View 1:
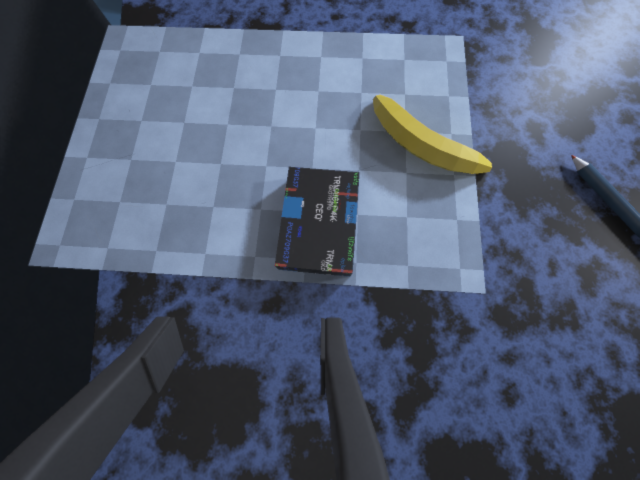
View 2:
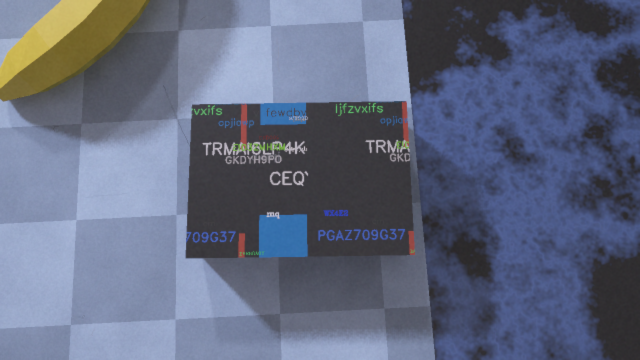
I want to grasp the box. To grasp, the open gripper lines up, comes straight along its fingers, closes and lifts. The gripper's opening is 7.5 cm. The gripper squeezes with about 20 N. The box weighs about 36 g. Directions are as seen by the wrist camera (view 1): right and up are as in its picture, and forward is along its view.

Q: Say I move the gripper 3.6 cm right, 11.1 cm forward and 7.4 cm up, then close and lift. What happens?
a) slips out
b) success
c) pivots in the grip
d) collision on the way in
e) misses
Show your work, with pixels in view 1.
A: Open fingertips: (278, 213) and (359, 213)
Their height above the table: 1.5 cm
Way in: clear.
The fingers overlap it by 2.0 cm from their tips.
Width at the pads: 6.9 cm
Once gripped, the pads press on it about 5° from head-on.
Weight: about 36 g
Center of mass: (319, 221)
The pads can hold that.
Answer: b

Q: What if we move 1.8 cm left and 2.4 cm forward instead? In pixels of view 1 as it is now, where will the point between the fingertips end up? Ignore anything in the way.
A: (229, 321)

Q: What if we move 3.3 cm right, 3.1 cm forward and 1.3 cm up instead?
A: (314, 298)
